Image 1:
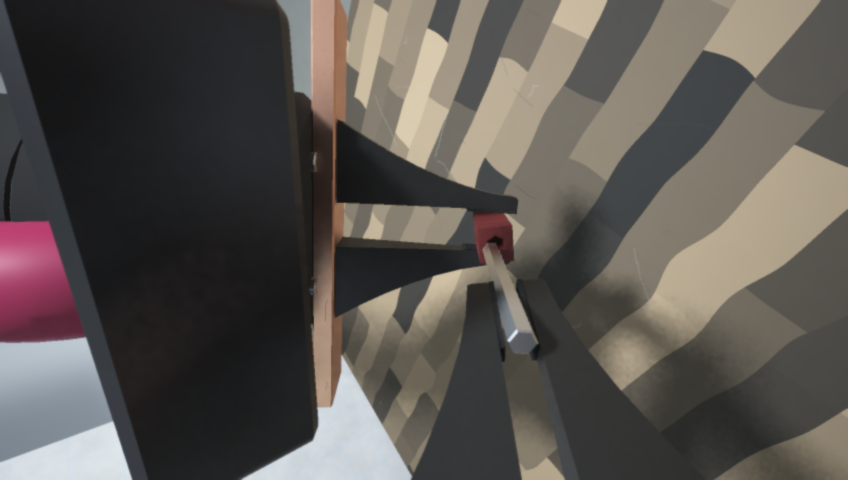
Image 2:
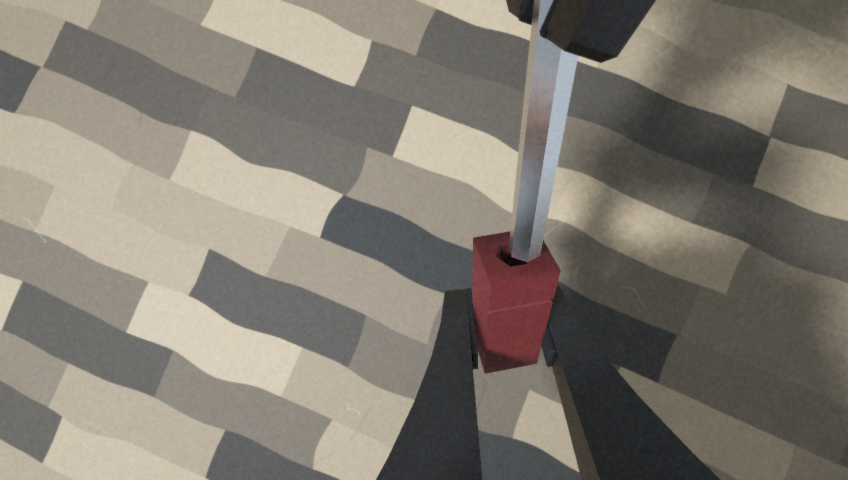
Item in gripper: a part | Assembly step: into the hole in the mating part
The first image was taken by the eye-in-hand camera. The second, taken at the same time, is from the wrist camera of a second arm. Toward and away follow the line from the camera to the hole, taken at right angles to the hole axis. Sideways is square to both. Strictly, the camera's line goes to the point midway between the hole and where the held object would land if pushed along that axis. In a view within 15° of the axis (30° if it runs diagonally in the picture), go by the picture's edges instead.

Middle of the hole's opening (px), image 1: (496,244)
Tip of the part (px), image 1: (490,249)
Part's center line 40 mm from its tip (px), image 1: (517,326)
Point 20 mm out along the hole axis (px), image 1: (507,271)
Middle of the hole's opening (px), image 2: (514,253)
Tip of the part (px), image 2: (524,251)
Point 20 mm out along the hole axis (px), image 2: (530,115)
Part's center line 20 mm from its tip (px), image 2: (545,105)
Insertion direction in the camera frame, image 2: [0.08, 0.72, 0.69]
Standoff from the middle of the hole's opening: 1.6 mm
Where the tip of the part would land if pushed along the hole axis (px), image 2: (522,260)
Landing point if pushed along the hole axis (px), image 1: (490,247)
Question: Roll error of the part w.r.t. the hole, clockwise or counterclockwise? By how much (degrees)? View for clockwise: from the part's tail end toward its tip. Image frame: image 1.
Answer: Counterclockwise, 21°
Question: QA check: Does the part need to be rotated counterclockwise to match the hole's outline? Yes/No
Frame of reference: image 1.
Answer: No
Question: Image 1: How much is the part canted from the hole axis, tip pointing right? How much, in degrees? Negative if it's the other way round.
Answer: 0
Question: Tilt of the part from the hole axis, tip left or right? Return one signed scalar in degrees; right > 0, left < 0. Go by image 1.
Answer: 0
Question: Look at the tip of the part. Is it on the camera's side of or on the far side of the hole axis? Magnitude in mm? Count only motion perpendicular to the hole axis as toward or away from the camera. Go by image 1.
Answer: Far side, 0.2 mm
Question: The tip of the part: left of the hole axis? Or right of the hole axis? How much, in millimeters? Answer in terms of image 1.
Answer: Left, 1.7 mm
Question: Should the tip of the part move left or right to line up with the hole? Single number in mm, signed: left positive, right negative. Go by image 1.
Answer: -1.7
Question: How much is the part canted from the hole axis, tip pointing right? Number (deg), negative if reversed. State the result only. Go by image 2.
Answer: 0
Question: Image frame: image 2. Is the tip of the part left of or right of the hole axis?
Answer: Right
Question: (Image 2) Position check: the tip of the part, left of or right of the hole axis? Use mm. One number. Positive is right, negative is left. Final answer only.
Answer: 1.2
